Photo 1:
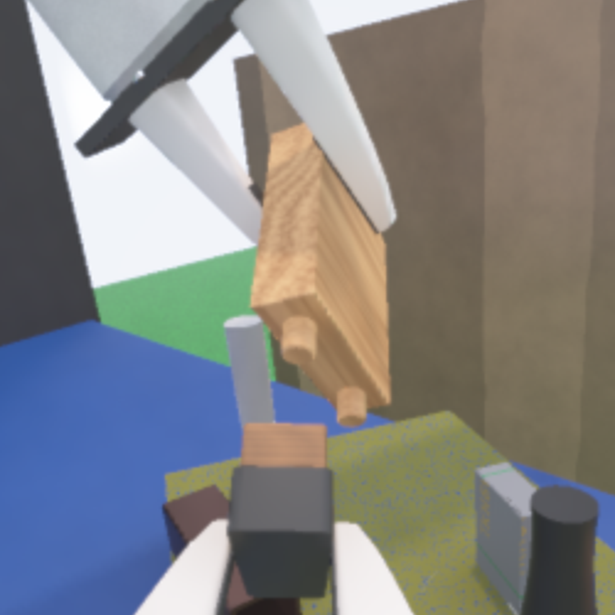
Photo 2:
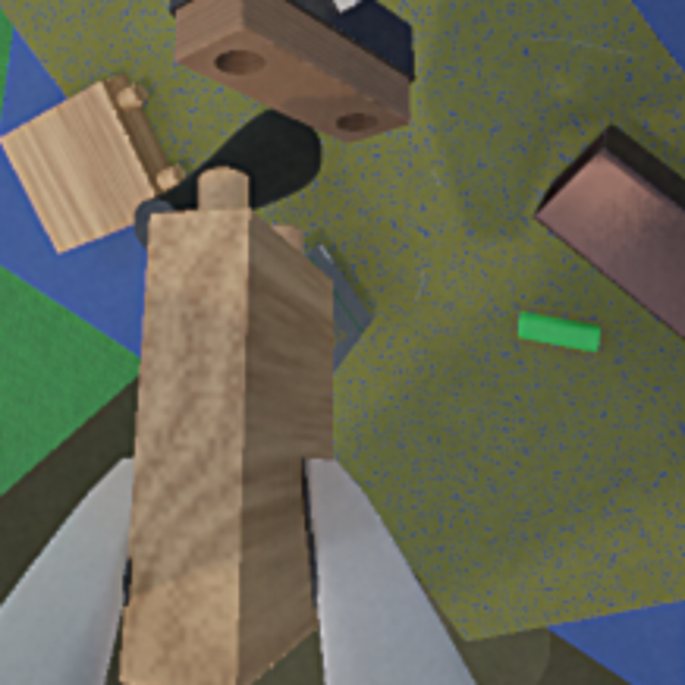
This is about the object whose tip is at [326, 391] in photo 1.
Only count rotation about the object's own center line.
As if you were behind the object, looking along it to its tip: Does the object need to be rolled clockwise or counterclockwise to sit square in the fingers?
Clockwise

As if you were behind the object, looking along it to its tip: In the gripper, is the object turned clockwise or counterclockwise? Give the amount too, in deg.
Counterclockwise, 18.2 deg

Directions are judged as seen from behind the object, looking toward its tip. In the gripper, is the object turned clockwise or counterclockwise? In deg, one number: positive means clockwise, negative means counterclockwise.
-18.2

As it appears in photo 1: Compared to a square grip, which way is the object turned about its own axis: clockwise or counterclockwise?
Clockwise
